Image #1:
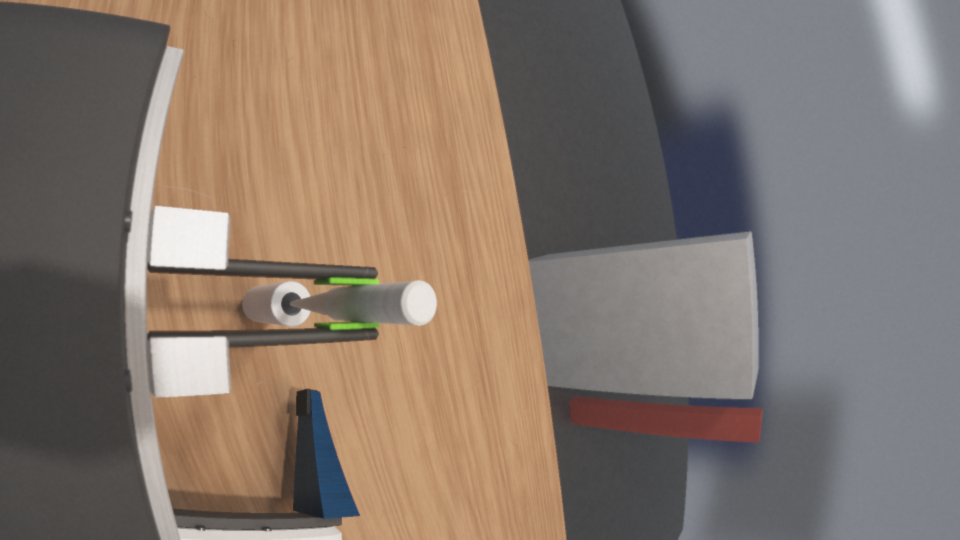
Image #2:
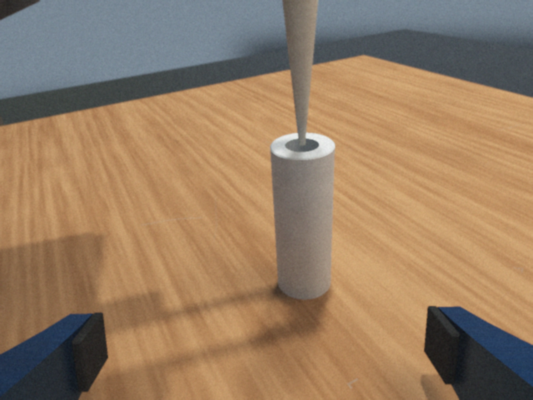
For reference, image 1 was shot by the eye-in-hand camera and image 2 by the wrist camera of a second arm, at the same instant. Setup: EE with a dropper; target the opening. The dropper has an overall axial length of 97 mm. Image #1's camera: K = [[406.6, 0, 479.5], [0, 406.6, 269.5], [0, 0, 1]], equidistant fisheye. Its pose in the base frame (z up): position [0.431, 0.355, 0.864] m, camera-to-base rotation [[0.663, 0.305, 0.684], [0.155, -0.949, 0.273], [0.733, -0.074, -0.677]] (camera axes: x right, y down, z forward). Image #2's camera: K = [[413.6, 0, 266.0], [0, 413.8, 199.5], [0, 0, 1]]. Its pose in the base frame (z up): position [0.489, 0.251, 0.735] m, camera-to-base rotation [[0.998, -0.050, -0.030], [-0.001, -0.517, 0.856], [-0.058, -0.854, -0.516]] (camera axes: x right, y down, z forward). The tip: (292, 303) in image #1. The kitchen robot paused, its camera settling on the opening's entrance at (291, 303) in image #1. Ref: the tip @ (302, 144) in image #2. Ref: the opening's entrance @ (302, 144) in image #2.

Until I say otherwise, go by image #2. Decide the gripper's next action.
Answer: It's lined up and straight, so push it straight in.
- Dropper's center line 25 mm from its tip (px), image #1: (312, 303)
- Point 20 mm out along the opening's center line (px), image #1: (308, 303)
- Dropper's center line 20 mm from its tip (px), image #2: (301, 82)
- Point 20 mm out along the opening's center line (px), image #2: (301, 82)
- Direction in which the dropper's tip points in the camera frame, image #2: [0.06, 0.85, 0.52]
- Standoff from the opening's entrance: 0.2 mm
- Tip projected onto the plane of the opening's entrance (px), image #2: (302, 144)
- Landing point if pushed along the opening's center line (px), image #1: (291, 303)
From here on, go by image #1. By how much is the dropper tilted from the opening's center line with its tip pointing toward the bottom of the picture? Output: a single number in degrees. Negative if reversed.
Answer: 0
